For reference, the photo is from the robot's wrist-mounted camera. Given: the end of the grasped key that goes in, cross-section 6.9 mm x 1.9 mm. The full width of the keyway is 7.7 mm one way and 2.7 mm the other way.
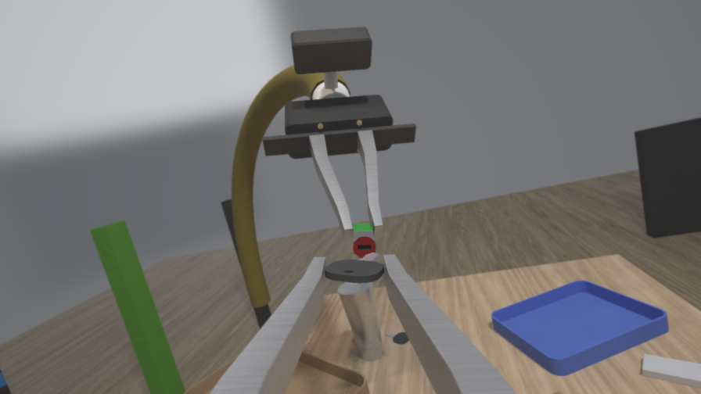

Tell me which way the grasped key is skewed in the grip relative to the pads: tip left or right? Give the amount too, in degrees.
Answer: 20° right
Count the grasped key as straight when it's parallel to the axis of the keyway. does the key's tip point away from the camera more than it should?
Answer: yes
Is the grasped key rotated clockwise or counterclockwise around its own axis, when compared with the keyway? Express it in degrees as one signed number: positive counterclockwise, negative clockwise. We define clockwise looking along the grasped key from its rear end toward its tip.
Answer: 0
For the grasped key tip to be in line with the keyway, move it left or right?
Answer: Left
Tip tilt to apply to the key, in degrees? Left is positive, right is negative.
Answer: +19°
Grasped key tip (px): [374, 254]
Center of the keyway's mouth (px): [364, 247]
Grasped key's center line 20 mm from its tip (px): [362, 264]
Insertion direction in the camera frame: [0.00, -0.18, 0.98]
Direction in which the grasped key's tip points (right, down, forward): [0.34, -0.08, 0.94]
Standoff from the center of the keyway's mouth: 12.0 mm
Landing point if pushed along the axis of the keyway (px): [372, 247]
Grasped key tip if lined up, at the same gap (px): [365, 254]
